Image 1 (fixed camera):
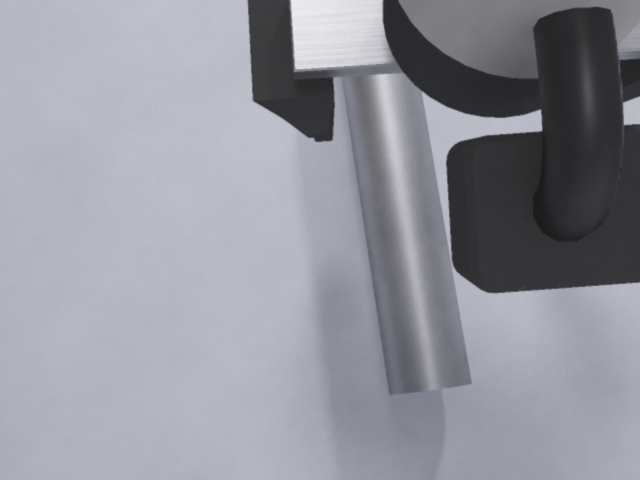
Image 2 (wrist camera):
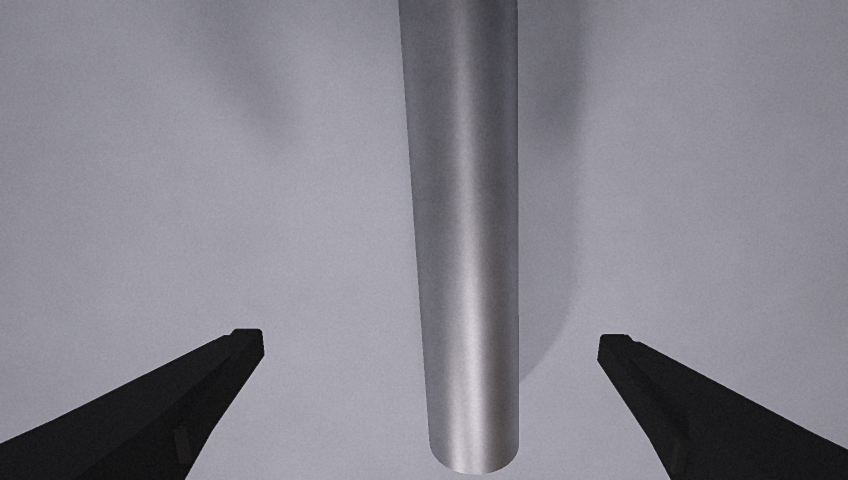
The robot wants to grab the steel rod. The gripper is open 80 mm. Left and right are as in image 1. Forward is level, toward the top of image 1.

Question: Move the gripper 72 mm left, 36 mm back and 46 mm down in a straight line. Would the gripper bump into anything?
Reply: Yes
